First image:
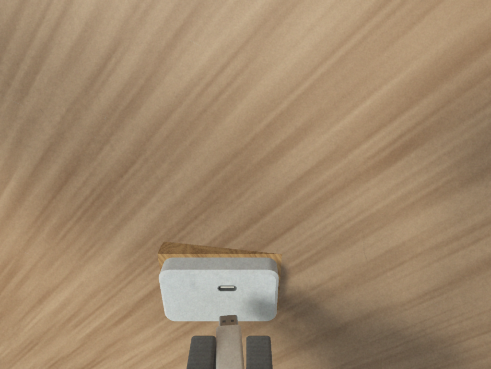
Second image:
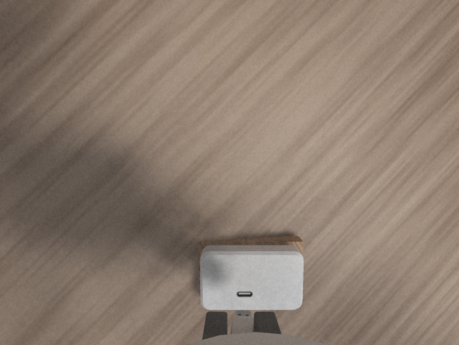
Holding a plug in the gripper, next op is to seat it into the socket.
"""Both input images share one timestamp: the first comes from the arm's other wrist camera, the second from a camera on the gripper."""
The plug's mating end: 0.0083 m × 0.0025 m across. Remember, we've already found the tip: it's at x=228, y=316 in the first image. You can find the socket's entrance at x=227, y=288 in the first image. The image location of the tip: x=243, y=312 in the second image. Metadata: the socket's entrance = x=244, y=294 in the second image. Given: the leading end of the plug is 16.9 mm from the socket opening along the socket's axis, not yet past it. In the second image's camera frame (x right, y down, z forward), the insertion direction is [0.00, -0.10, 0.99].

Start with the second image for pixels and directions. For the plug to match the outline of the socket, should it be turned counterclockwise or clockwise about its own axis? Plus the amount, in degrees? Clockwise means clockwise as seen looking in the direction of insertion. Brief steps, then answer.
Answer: Across its tip, its midline runs from x=235, y=312 to x=251, y=313
Matched to the socket, that would run from x=235, y=312 to x=251, y=313
So it's rolled about 0°
Answer: 0°
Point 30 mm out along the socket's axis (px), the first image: x=222, y=343
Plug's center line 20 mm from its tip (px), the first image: x=229, y=359
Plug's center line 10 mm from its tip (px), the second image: x=242, y=326
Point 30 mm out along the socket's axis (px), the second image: x=248, y=331
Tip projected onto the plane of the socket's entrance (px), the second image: x=242, y=294
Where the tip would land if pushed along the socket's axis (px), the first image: x=230, y=288
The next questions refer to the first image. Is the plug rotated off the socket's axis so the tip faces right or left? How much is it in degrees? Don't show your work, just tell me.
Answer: Left, 5°
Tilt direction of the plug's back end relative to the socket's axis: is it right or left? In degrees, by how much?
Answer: Right, 5°
